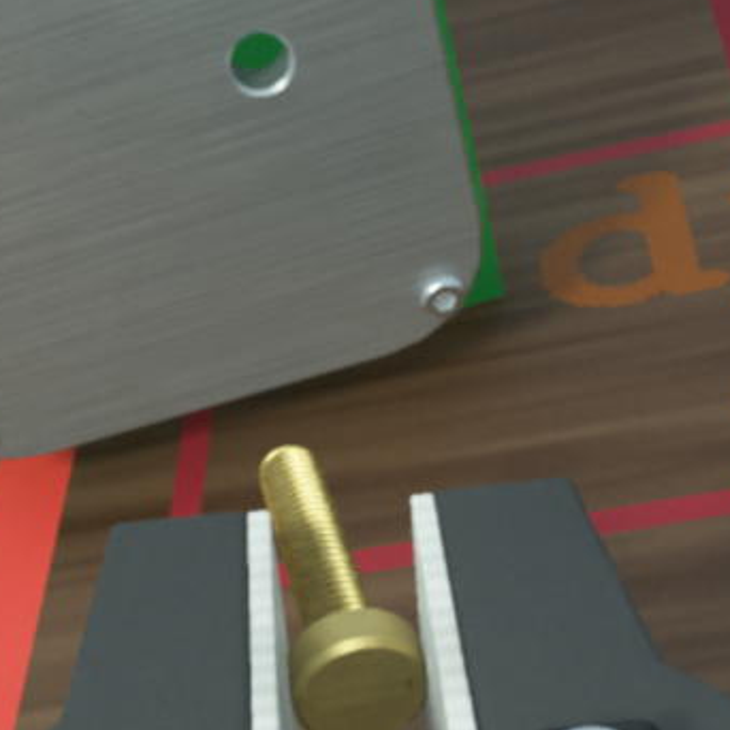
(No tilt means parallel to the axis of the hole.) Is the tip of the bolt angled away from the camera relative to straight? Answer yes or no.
yes
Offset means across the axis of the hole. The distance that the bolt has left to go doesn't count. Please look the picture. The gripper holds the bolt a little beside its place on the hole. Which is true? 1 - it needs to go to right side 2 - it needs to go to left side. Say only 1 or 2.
1
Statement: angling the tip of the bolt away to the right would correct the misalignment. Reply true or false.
true
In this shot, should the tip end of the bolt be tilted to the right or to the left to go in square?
It should be tilted to the right.
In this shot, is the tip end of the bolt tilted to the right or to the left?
It's tilted to the left.
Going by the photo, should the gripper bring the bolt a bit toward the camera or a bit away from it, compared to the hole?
A bit toward the camera, 15 mm.
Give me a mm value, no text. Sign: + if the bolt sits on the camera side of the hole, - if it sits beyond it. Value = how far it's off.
-15
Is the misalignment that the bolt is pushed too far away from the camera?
Yes
